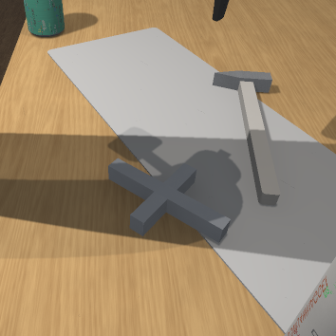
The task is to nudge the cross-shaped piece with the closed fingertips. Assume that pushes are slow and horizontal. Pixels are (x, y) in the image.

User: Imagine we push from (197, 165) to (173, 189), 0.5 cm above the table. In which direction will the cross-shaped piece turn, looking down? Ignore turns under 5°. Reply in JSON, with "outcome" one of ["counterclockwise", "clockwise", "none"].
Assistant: {"outcome": "none"}
